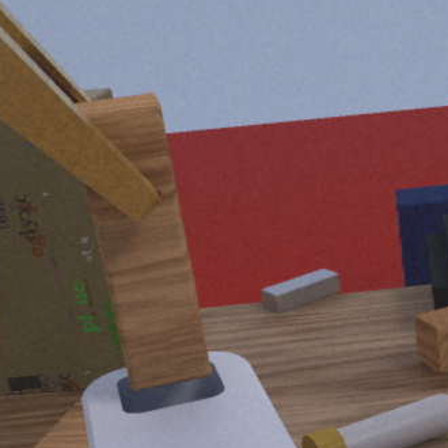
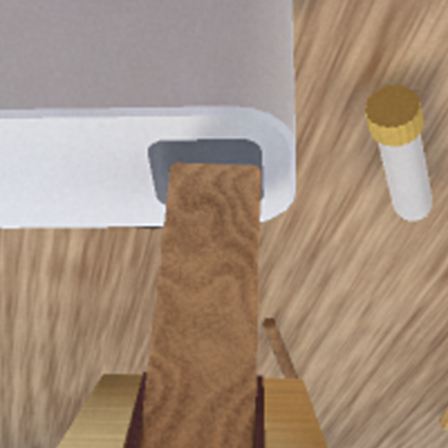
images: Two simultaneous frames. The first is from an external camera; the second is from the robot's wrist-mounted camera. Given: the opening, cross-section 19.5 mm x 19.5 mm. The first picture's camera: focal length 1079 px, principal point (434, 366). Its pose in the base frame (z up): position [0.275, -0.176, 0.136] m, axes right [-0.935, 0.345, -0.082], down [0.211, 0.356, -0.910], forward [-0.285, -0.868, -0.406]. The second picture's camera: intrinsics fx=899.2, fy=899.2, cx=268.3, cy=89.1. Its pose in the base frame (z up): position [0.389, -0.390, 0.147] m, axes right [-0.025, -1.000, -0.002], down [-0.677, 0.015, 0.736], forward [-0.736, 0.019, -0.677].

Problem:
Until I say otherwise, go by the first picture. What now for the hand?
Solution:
Roll the held block 4° counterclockwise, as seen from its back end. Shift the held block 1.7 mm towards the camera. Then slide it straight in.
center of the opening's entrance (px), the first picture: (170, 385)
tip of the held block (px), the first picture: (169, 369)
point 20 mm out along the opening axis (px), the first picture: (150, 290)
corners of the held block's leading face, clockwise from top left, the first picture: (130, 362), (202, 348), (210, 376), (133, 391)
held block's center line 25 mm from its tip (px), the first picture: (144, 248)
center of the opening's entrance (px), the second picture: (207, 174)
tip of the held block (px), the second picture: (216, 189)
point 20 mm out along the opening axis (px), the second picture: (201, 274)
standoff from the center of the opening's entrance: 2.8 mm
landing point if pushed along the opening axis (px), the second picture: (216, 176)
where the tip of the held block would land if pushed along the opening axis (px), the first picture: (172, 382)

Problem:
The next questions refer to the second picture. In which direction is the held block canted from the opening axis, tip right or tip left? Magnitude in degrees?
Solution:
1° right
